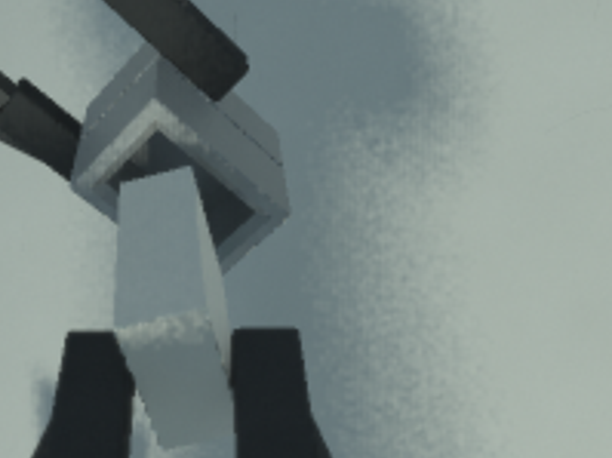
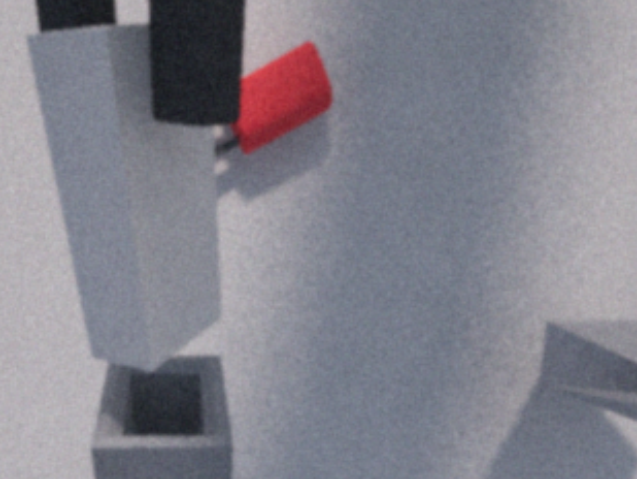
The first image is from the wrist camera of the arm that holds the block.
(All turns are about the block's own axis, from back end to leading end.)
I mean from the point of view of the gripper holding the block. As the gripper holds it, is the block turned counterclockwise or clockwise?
Counterclockwise
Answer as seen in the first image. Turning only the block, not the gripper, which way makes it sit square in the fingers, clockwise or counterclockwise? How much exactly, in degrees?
Clockwise, 13 degrees
